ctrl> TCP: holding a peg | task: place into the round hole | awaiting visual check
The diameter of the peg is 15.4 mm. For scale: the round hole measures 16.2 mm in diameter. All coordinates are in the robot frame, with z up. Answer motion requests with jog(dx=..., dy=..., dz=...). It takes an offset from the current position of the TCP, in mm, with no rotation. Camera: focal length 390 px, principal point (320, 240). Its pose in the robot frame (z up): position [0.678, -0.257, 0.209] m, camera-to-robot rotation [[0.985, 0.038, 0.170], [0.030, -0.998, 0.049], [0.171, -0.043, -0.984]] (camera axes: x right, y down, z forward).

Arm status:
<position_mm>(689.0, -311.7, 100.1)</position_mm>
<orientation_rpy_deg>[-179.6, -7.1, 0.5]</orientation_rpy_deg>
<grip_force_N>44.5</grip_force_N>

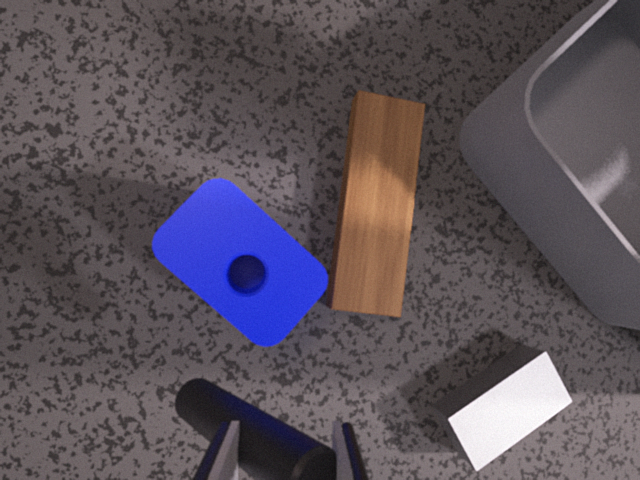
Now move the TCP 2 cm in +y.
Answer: jog(dx=0.0, dy=20.0, dz=0.0)
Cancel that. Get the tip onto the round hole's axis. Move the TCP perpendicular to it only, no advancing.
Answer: jog(dx=17.2, dy=46.4, dz=0.0)
